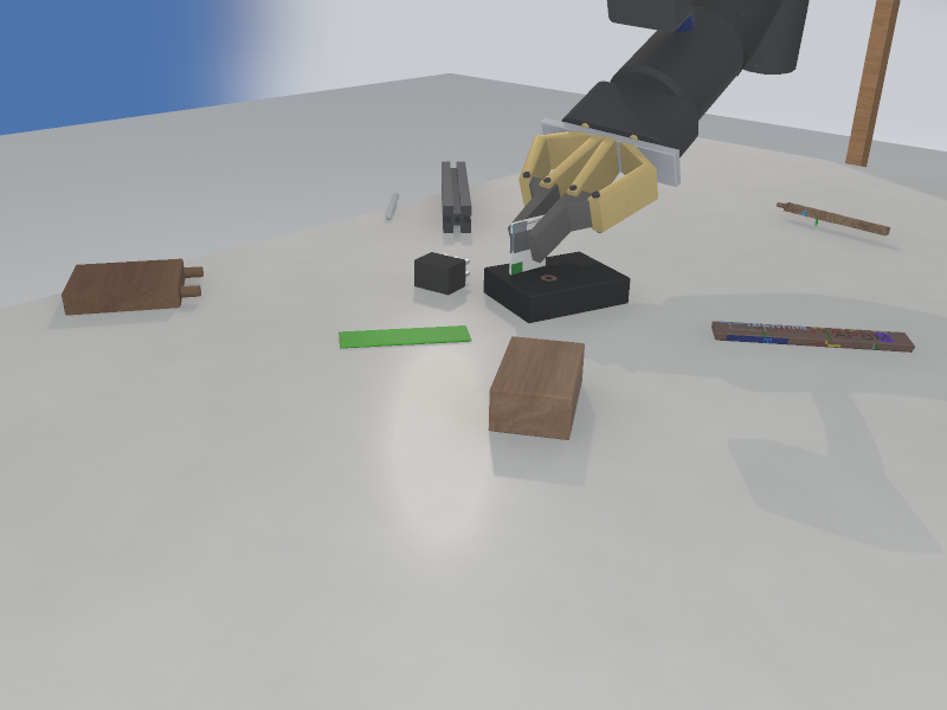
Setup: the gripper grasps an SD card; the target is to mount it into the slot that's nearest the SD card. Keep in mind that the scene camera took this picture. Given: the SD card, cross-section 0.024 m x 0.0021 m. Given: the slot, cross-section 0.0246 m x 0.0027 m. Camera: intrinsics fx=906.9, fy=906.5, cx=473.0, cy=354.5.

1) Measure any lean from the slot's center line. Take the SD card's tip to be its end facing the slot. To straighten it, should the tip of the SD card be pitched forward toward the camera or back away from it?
The tip should be pitched forward toward the camera.
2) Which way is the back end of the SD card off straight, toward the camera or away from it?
Toward the camera, by 7°.
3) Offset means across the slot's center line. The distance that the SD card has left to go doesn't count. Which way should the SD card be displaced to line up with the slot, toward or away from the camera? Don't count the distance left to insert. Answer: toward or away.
away
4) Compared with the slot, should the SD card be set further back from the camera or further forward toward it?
Further back
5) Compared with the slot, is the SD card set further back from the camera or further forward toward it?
Further forward
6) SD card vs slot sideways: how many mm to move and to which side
4.2 mm, right
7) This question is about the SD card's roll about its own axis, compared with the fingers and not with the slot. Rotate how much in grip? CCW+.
+21°
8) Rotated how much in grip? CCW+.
-21°
